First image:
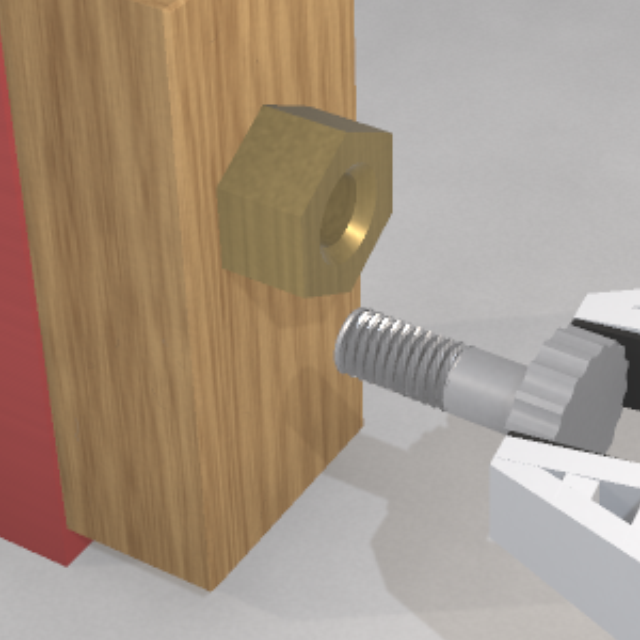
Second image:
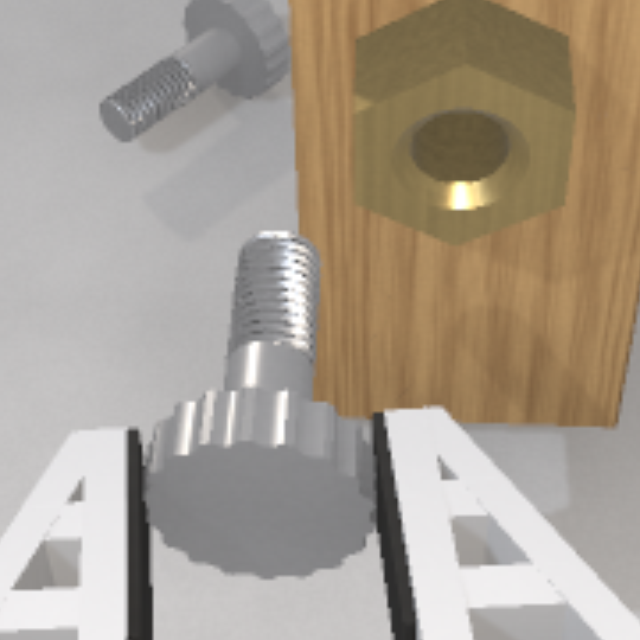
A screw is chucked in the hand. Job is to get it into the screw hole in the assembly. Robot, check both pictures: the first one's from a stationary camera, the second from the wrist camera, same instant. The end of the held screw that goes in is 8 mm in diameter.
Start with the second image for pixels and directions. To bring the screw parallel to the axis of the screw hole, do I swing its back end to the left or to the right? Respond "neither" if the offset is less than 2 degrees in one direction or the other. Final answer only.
neither

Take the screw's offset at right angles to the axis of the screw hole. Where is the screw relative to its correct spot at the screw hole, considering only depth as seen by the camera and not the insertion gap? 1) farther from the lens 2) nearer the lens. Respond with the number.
1

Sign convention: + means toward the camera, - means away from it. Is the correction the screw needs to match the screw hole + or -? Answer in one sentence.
The correction is +.
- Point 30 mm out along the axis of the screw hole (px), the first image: (575, 292)
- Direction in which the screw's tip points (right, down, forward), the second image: [0.17, -0.71, 0.68]
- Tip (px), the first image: (351, 339)
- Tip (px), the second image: (279, 258)
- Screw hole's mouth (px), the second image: (460, 160)
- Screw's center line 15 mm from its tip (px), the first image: (468, 382)
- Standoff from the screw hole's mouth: 10.5 mm
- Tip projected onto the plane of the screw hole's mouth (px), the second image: (286, 183)
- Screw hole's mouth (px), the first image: (348, 214)
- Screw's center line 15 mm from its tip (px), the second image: (269, 378)
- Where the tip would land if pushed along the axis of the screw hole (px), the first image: (272, 309)
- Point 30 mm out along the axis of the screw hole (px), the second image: (466, 402)

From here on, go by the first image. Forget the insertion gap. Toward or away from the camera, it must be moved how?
Away from the camera

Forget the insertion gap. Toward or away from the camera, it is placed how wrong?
Too much toward the camera
